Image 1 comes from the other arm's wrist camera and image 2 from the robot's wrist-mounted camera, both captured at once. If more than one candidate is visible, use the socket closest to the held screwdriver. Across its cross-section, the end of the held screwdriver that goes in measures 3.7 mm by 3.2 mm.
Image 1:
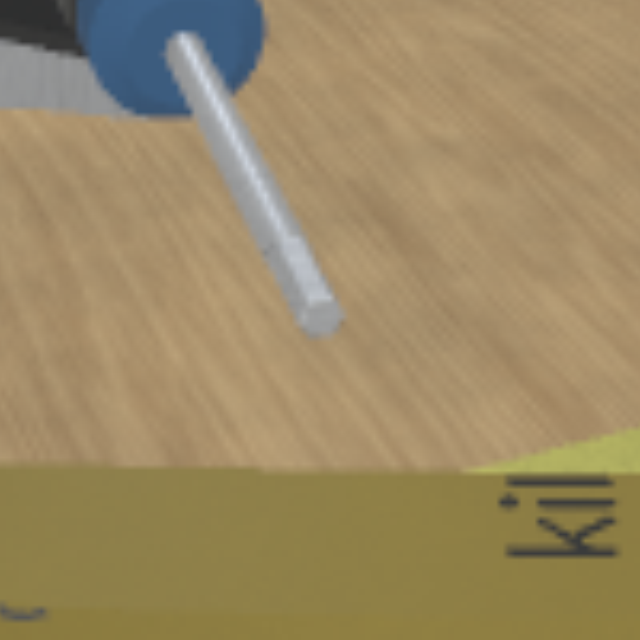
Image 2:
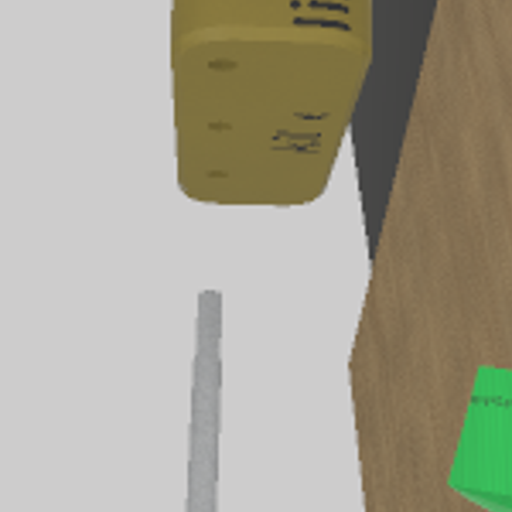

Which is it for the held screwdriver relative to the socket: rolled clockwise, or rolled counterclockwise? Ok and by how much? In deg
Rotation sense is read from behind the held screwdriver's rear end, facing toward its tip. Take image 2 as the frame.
Unclear from this view: somewhere between 17 degrees clockwise and 13 degrees counterclockwise. I'd look again from closer, or from another side.

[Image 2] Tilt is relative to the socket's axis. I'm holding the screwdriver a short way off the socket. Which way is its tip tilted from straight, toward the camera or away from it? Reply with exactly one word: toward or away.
away

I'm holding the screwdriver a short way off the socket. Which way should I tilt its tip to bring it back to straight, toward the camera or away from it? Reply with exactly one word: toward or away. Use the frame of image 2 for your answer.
toward

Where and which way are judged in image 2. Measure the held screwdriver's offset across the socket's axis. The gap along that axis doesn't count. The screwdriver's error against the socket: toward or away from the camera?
Toward

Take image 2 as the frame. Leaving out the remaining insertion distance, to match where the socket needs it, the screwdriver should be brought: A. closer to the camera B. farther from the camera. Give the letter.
B
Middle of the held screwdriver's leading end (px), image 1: (322, 320)
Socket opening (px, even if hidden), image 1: (381, 540)
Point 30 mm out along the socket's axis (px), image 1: (399, 305)
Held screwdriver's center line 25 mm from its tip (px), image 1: (243, 168)
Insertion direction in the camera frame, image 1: [-0.02, 0.47, -0.88]
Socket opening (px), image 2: (219, 126)
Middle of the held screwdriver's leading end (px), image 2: (210, 295)
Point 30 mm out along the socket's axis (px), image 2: (215, 331)
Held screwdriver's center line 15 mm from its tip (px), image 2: (206, 395)
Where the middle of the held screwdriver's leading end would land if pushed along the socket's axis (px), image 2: (213, 112)
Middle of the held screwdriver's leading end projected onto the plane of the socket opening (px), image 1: (294, 527)
